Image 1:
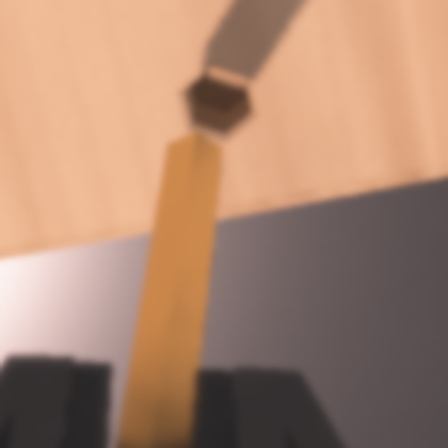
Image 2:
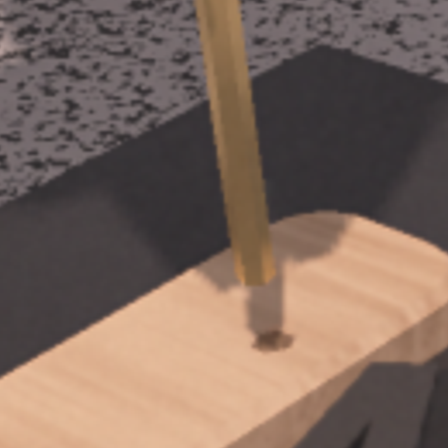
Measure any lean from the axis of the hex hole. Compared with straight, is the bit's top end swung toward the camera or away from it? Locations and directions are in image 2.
The top end is swung toward the camera.

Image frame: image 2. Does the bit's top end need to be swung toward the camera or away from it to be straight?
The top end needs to be swung away from the camera.

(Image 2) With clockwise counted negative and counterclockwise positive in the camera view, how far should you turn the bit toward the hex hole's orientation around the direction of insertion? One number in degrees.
+16°

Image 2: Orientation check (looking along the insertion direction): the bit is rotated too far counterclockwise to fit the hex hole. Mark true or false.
False

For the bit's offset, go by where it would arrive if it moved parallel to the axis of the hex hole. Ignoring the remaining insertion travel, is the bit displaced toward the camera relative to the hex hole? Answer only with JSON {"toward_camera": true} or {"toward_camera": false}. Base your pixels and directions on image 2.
{"toward_camera": true}

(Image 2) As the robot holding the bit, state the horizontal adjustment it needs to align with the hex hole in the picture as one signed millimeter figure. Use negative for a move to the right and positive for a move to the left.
-1 mm

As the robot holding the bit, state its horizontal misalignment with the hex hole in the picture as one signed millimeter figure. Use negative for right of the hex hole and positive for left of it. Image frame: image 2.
+1 mm
